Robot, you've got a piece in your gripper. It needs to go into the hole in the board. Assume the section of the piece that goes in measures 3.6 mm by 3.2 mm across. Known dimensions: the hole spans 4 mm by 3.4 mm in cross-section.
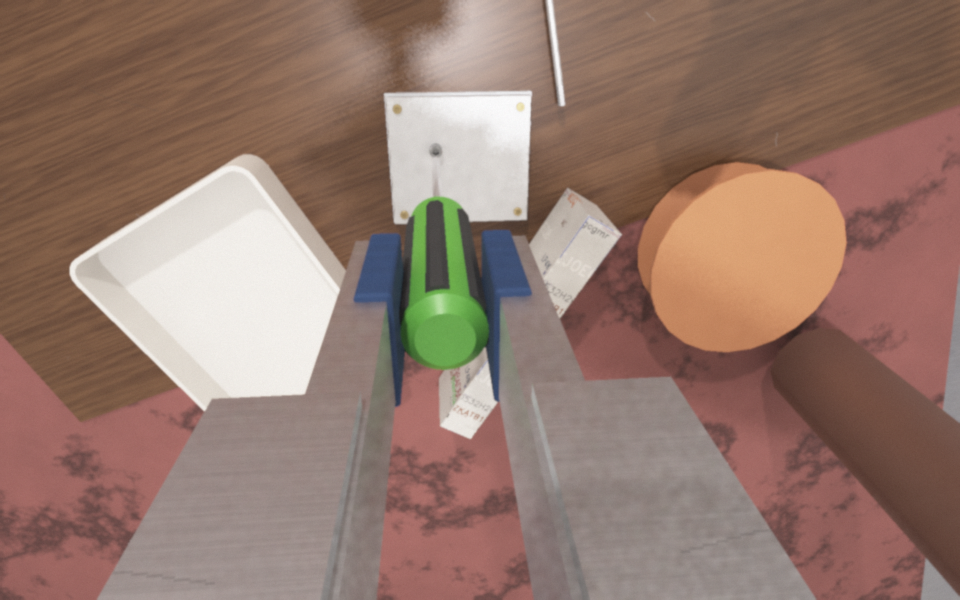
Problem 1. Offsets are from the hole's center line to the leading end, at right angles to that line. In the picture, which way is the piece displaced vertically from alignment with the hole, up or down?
Up
